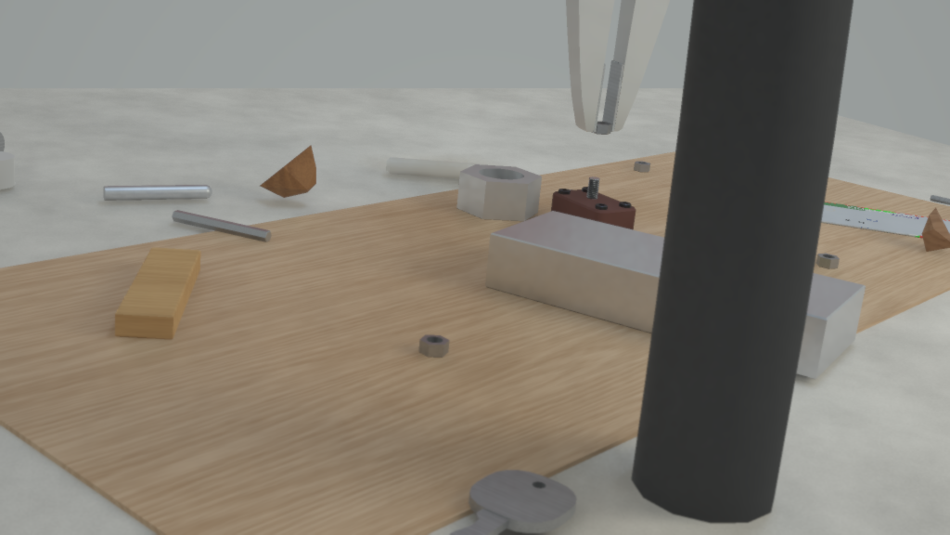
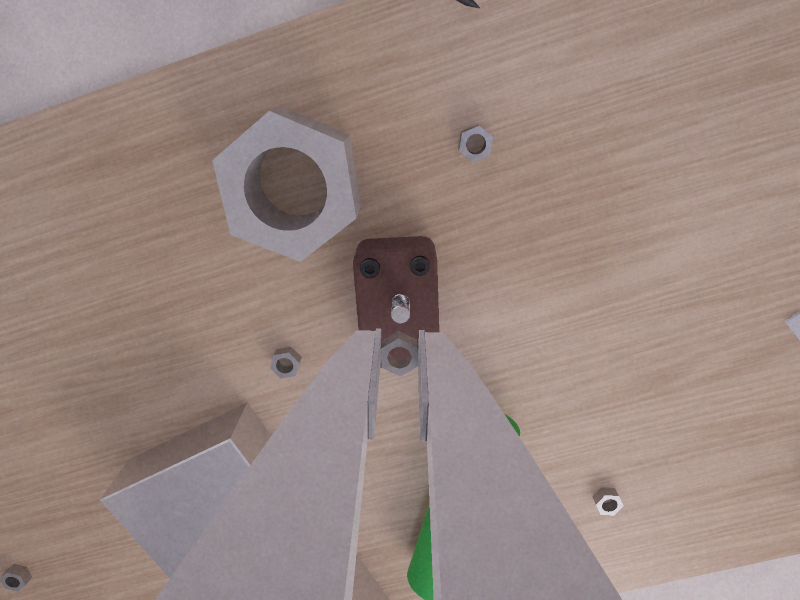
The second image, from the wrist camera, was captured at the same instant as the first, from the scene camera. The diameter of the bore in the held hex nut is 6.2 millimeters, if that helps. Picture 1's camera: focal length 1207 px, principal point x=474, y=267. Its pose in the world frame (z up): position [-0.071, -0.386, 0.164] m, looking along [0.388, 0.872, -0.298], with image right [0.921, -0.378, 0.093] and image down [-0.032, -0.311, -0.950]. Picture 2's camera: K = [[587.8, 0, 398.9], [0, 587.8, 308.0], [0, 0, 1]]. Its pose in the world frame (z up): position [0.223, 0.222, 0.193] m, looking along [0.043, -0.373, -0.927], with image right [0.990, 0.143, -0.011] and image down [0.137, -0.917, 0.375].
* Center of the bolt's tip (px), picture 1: x=594, y=177
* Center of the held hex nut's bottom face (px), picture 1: x=600, y=132
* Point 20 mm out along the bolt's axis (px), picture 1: x=599, y=140
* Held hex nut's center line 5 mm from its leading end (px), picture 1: x=601, y=123
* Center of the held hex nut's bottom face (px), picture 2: x=399, y=349
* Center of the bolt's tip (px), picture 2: x=400, y=314
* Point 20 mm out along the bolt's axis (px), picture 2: x=399, y=342
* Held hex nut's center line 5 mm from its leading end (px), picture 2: x=399, y=357
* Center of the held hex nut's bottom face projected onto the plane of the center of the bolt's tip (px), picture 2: x=400, y=314
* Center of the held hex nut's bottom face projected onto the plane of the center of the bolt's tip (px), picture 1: x=594, y=177

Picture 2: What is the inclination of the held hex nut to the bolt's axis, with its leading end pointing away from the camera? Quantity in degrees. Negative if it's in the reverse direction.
0
